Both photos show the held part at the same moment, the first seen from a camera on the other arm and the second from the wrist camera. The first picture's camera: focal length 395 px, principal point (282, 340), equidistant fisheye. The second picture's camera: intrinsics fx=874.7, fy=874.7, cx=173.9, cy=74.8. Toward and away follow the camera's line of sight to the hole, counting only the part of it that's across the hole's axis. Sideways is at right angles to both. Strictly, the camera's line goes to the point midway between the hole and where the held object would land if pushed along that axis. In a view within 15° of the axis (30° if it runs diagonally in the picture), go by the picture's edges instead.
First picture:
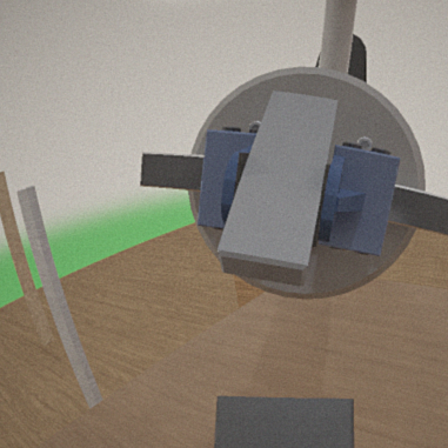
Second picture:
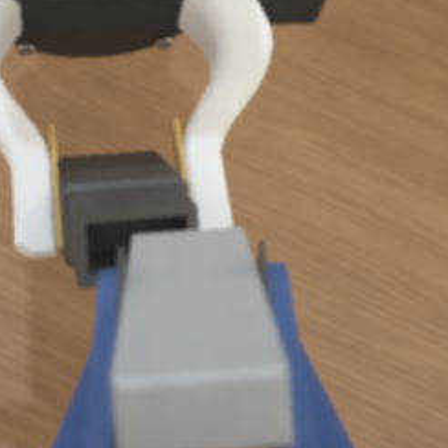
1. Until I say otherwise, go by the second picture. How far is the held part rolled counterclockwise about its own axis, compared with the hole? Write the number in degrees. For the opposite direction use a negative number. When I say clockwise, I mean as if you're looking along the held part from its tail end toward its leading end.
+2
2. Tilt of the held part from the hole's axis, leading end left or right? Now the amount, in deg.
9° right
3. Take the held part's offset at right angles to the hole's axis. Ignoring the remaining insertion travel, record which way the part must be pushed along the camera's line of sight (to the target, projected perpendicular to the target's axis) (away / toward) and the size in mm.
Away, 2 mm
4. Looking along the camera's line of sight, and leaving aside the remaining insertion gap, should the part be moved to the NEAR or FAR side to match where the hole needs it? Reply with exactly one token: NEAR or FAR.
FAR
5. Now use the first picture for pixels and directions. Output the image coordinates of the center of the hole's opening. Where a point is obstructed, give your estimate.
(285, 405)
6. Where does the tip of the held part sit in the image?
(261, 271)
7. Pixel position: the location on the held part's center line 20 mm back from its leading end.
(282, 188)
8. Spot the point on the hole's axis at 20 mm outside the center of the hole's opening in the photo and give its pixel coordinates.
(287, 296)
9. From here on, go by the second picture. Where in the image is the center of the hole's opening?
(138, 245)
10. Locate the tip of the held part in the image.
(189, 255)
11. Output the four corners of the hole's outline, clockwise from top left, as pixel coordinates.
(86, 223), (187, 215), (189, 267), (88, 276)
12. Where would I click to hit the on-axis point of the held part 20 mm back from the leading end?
(193, 301)
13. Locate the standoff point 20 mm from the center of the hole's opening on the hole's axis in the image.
(155, 280)
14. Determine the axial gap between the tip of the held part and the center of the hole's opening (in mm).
23
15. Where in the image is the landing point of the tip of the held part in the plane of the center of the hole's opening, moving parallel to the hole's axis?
(164, 218)
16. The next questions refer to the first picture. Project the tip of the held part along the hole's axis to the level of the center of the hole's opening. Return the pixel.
(255, 399)
